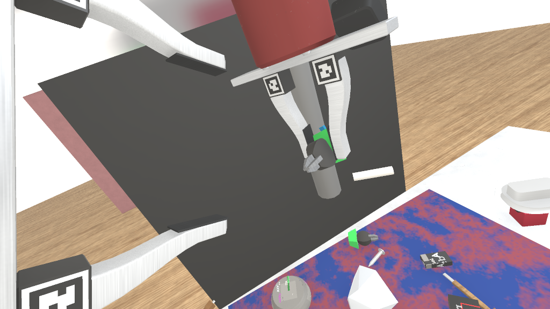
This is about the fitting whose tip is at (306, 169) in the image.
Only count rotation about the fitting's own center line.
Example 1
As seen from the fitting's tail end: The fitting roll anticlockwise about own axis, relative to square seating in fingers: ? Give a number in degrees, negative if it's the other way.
-21

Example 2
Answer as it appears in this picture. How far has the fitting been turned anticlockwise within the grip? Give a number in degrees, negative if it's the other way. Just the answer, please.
21

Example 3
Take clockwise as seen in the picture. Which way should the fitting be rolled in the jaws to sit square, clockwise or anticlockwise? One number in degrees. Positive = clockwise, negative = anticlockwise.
21

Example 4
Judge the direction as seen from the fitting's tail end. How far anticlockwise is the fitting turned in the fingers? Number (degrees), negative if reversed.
-21
